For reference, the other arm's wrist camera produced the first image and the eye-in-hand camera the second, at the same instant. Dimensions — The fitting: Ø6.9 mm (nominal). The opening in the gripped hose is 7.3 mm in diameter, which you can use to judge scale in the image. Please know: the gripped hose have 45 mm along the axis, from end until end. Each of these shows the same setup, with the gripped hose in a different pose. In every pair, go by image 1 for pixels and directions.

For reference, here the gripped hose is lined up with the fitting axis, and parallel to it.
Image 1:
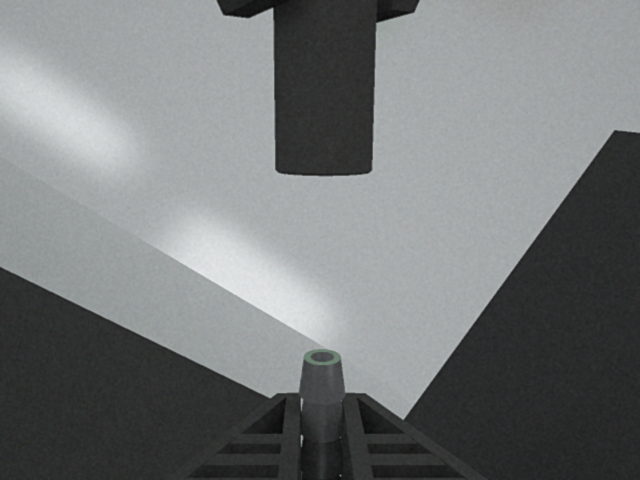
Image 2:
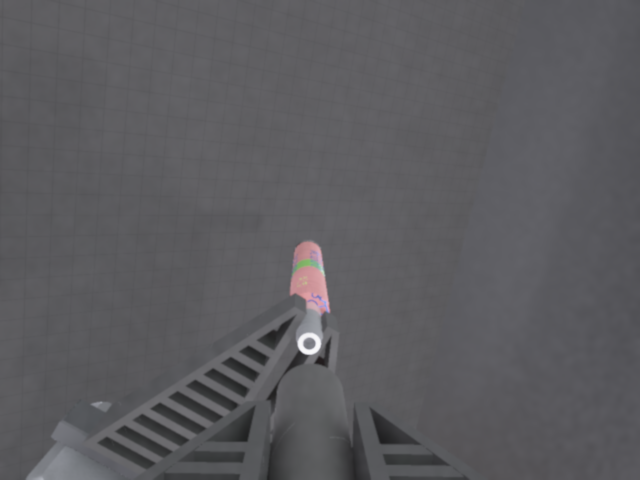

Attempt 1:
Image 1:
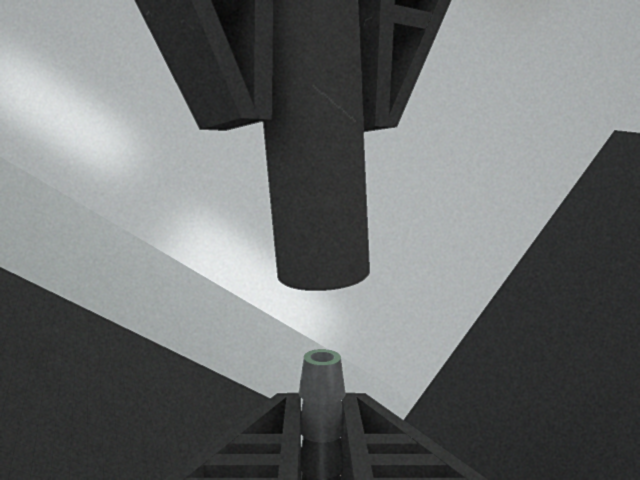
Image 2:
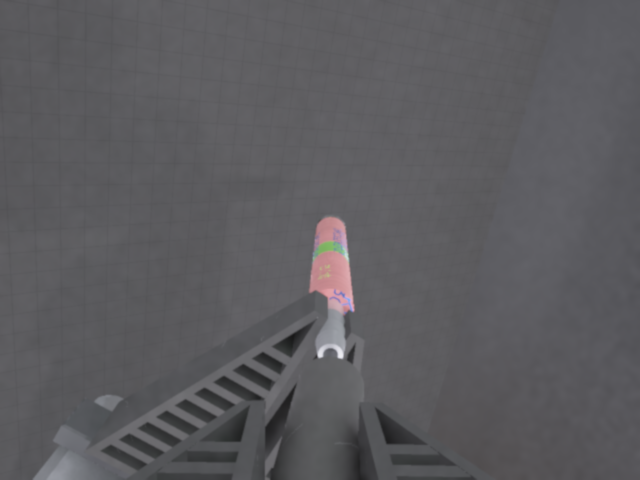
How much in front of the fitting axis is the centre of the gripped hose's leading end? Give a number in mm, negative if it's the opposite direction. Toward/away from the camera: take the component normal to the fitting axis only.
0.0
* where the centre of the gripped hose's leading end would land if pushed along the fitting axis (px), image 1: [323, 356]
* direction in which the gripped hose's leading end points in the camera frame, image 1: [0.07, 0.96, 0.26]

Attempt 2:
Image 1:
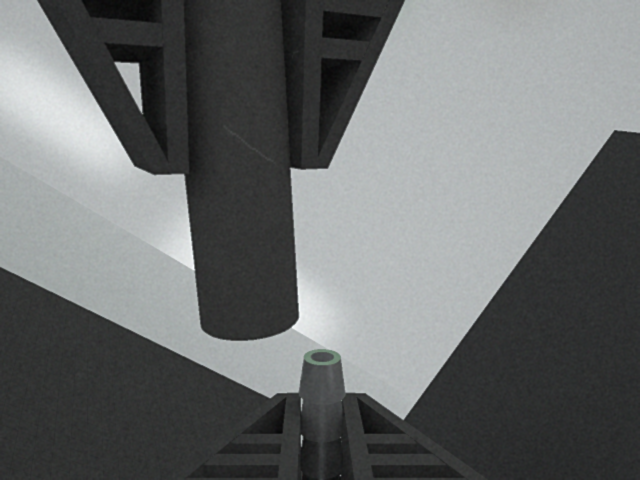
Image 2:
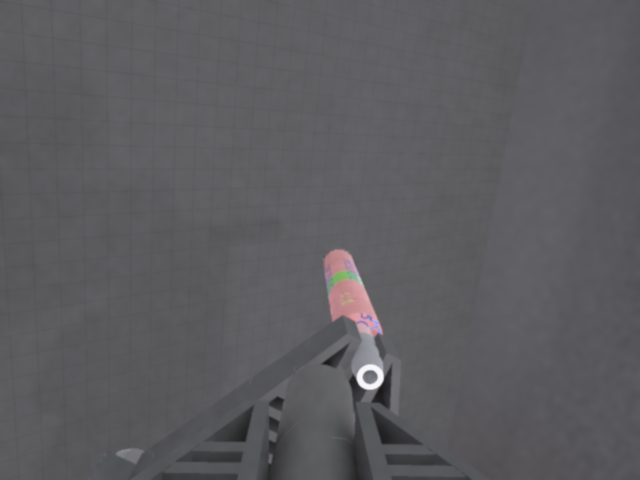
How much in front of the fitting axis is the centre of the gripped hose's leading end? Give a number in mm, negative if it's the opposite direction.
4.8
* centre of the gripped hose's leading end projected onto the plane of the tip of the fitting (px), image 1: [251, 373]
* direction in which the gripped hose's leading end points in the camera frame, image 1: [0.05, 0.97, 0.23]

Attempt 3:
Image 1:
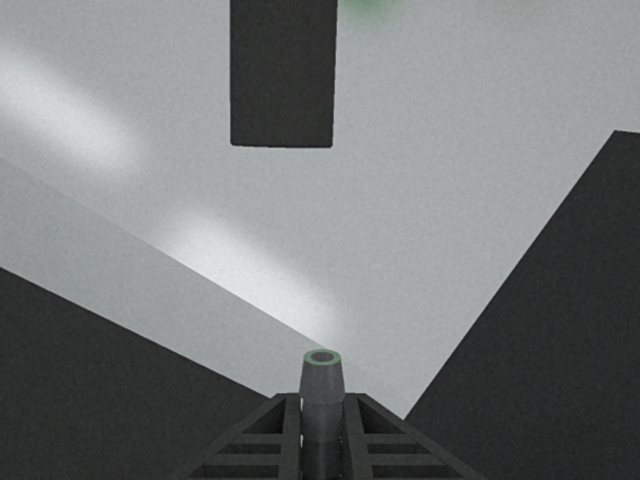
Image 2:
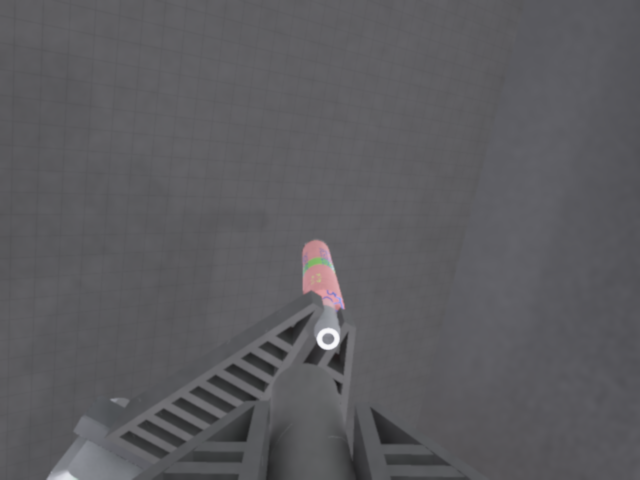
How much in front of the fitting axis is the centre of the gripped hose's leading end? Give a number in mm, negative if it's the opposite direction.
3.1
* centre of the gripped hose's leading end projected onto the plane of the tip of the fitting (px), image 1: [283, 366]
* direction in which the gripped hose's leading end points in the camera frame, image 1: [-0.03, 0.98, 0.20]

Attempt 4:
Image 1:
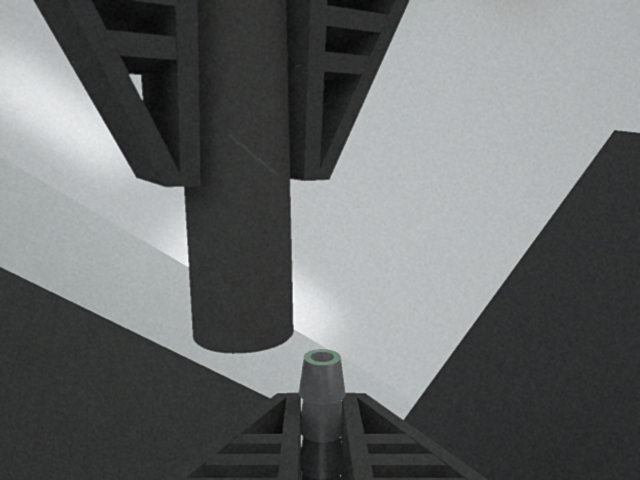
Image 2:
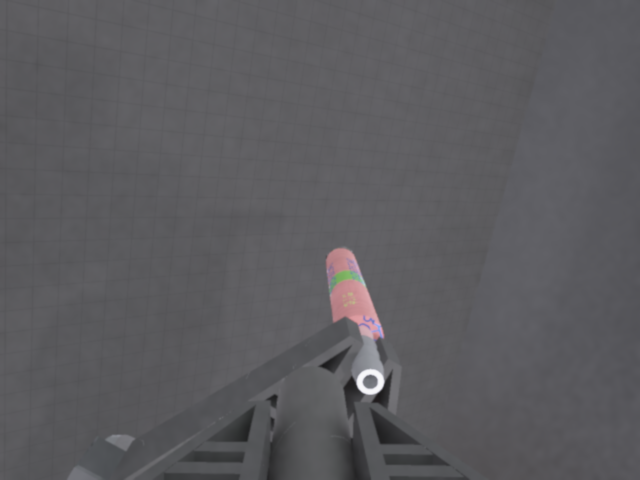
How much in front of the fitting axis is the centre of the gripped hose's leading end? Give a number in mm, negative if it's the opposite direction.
6.0
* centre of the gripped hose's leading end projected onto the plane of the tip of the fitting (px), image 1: [245, 378]
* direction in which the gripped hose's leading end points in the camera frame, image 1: [0.02, 0.98, 0.18]

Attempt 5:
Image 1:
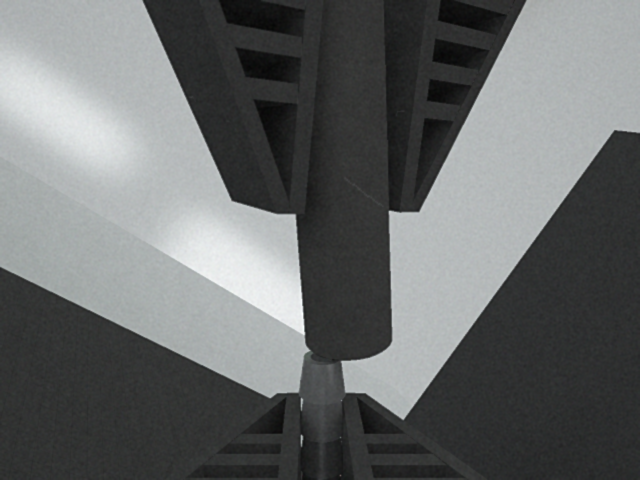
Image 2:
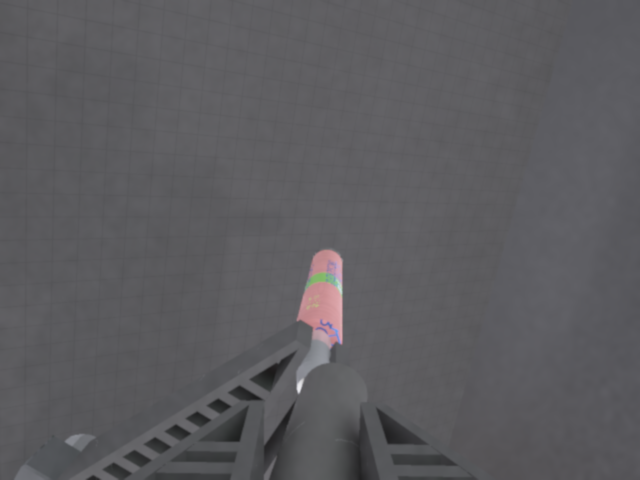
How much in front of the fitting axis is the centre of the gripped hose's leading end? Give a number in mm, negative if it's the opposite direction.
-2.6
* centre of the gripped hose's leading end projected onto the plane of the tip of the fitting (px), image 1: [348, 349]
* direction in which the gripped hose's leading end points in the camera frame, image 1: [0.07, 0.96, 0.26]
